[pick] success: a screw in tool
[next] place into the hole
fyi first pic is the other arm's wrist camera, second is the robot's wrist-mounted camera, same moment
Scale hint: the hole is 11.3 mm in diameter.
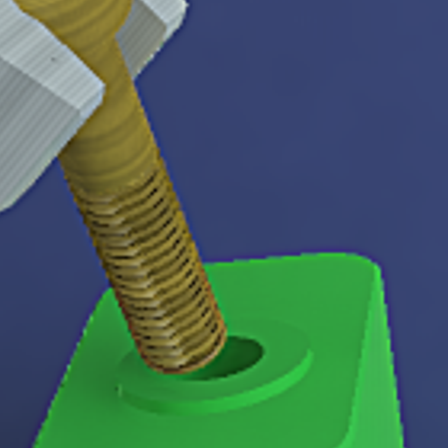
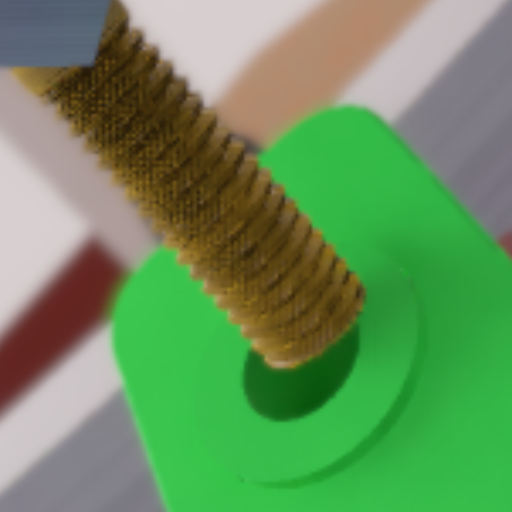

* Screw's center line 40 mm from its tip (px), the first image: (78, 79)
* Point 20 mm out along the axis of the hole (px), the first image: (186, 193)
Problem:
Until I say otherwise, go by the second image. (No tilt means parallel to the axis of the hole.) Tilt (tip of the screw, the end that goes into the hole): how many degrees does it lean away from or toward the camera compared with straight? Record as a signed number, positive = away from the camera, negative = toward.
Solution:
-21°
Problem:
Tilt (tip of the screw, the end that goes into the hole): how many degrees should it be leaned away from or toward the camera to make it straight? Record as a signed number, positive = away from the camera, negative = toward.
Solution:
21°
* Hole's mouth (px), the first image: (213, 358)
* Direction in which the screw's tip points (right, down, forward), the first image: [0.10, 0.73, 0.68]
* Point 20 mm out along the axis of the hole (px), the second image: (141, 235)
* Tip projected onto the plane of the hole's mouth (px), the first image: (186, 359)
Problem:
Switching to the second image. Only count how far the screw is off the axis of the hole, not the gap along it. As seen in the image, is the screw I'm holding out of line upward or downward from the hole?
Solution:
upward
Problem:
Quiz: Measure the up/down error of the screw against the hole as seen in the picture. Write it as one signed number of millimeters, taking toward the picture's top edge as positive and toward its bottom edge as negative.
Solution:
+2.8 mm
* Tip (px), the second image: (318, 326)
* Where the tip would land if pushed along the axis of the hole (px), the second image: (330, 336)
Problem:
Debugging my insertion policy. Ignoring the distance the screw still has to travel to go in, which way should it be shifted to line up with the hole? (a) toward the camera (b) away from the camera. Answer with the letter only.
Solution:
b
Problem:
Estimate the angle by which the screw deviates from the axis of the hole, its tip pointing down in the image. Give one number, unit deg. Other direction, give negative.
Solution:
10
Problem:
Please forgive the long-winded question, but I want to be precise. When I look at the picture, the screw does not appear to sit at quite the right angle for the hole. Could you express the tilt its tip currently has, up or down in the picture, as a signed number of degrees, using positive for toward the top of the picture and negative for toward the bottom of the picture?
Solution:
-10°
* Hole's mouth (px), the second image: (299, 357)
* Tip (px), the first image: (184, 343)
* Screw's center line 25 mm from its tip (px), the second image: (112, 88)
